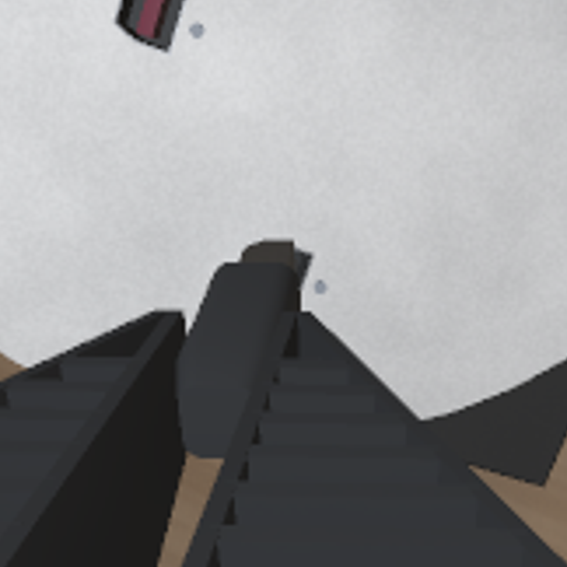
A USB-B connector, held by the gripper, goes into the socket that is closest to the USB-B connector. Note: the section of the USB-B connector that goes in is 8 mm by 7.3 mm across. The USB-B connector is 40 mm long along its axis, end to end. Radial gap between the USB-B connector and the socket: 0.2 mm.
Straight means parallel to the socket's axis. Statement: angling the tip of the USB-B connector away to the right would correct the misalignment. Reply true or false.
false
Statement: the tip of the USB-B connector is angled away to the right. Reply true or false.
true
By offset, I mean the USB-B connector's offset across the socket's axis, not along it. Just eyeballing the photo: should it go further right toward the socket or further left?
It should go further right.
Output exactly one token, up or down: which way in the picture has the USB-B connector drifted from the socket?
up
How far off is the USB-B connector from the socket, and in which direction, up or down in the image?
2 mm up
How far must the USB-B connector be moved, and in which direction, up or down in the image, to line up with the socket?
2 mm down
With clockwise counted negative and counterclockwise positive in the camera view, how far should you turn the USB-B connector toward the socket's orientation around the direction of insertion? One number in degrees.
-21.5°
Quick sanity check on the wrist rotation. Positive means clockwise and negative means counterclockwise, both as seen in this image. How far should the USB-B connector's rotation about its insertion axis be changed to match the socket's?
21.5°
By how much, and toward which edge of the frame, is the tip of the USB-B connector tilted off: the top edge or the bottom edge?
13.1° toward the top edge
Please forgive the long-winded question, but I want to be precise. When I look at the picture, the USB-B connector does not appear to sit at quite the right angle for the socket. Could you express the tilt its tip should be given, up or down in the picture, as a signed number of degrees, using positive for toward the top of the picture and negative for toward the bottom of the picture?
-13.1°
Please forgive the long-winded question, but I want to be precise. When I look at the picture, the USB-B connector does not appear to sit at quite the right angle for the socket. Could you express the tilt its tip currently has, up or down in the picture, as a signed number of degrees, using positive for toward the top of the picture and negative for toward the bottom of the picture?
+13.1°
